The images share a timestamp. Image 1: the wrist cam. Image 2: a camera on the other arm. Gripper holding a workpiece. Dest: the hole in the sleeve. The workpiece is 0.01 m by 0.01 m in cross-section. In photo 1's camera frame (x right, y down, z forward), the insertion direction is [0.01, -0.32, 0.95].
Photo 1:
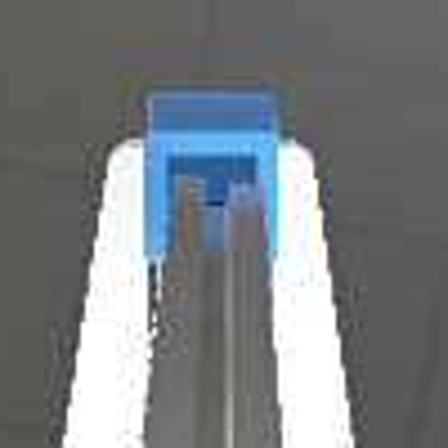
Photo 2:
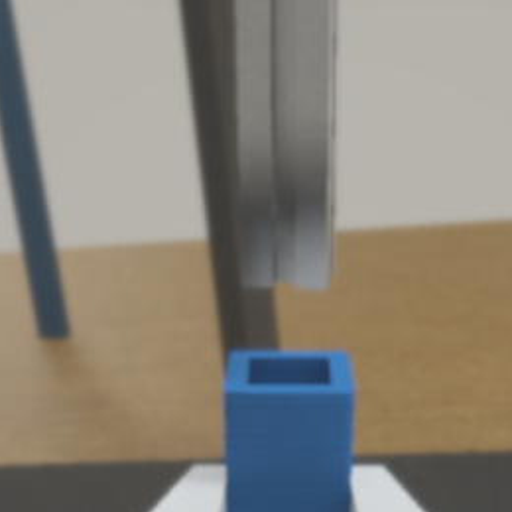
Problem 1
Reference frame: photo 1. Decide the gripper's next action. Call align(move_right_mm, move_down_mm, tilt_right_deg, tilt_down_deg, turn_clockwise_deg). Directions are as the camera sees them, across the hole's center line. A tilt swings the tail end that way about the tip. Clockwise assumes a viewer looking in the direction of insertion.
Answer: align(0.0, -0.1, 1, 2, -8)
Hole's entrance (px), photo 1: [211, 199]
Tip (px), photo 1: [211, 225]
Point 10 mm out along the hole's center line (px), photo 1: [211, 220]
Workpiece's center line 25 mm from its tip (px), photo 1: [209, 280]
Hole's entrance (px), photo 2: [289, 370]
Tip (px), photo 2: [289, 278]
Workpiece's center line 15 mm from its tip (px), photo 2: [289, 149]
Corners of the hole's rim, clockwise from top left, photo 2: [249, 357], [329, 357], [332, 385], [245, 384]
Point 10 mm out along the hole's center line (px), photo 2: [289, 292]
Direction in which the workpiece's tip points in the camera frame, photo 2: [0.00, 0.94, 0.34]
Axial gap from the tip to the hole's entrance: 11.7 mm
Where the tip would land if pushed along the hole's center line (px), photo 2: [289, 371]
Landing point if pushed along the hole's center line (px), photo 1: [211, 199]
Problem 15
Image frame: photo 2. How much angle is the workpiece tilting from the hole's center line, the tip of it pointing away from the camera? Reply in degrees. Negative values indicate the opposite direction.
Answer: -2
